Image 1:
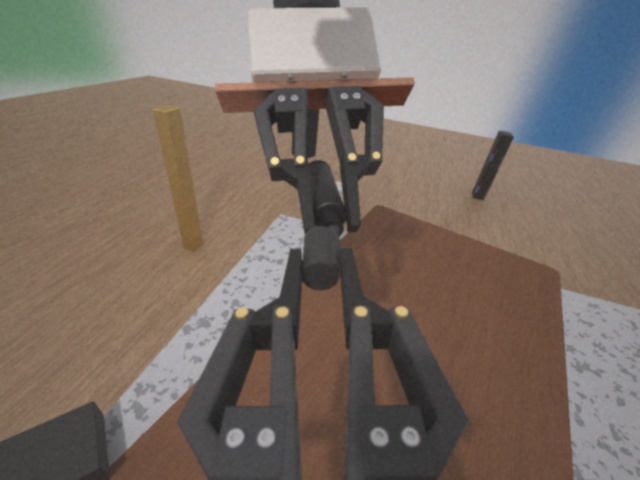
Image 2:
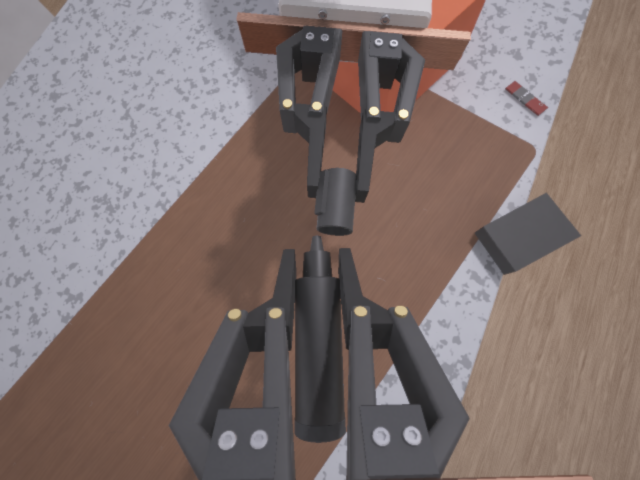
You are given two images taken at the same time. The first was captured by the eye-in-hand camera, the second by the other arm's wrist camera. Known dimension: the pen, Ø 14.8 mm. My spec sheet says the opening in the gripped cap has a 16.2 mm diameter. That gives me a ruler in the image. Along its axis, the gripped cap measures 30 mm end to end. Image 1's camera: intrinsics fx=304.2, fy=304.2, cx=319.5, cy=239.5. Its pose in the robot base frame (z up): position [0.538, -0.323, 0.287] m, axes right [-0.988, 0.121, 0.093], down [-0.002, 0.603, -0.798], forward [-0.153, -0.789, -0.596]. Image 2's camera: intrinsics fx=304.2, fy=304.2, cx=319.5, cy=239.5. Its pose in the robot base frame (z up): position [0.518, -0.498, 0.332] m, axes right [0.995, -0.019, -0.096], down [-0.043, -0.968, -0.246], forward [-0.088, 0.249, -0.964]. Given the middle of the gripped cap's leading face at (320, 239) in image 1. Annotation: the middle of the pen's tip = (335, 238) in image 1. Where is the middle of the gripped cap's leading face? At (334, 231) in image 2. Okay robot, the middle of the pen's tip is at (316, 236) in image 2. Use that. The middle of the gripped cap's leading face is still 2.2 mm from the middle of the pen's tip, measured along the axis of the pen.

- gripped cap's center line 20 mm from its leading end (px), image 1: (320, 263)
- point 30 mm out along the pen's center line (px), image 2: (315, 181)
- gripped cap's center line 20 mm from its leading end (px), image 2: (337, 193)
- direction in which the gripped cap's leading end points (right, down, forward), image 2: [-0.10, 0.97, -0.24]
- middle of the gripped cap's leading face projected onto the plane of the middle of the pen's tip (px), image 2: (334, 235)
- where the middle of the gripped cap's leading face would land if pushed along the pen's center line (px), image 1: (319, 237)
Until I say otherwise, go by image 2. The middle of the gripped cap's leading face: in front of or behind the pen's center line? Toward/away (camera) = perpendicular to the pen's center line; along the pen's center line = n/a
in front
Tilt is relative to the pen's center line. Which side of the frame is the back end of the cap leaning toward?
Right
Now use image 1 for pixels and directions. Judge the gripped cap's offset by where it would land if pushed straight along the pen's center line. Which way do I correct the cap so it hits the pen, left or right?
right
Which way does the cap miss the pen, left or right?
left
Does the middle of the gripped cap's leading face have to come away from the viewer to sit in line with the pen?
yes
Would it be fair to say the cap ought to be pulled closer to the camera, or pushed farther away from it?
pushed
